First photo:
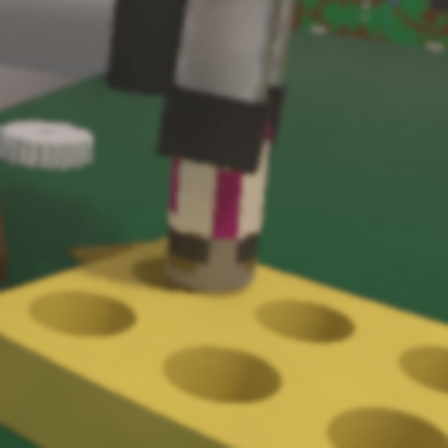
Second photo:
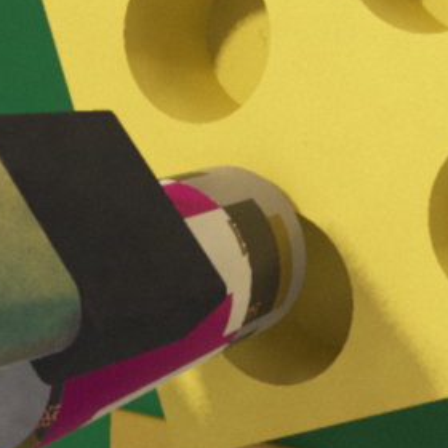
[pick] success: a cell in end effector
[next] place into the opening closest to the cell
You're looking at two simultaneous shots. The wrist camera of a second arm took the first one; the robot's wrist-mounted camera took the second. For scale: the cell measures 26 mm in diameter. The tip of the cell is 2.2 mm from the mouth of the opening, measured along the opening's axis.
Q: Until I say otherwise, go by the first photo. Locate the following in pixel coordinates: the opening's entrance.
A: (177, 274)

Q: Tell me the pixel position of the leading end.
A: (210, 273)

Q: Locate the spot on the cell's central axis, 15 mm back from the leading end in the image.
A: (214, 224)

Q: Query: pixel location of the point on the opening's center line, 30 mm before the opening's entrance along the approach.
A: (190, 175)

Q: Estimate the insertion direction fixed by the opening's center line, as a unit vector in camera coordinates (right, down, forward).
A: [-0.10, 0.98, 0.18]

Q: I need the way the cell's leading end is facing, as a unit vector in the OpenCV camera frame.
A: [-0.05, 0.98, 0.19]

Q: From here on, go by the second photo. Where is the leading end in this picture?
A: (230, 250)

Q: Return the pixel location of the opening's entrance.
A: (273, 296)

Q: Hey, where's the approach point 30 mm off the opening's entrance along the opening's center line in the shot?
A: (136, 350)

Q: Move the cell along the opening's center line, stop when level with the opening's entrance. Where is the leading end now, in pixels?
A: (239, 247)

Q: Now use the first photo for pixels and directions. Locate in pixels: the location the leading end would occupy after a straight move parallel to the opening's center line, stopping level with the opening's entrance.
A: (208, 280)

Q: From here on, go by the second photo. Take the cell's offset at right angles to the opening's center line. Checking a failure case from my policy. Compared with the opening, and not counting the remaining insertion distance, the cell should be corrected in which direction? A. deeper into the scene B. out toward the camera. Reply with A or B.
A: B

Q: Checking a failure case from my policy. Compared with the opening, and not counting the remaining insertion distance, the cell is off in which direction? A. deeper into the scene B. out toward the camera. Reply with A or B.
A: A

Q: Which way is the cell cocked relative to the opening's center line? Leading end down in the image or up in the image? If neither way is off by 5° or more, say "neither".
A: neither

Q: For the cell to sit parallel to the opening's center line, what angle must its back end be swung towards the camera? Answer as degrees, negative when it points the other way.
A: -2.2

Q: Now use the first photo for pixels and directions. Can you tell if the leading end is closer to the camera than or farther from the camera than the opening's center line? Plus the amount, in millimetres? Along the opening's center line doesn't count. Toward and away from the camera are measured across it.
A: 2 mm closer

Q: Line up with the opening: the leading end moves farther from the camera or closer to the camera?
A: farther
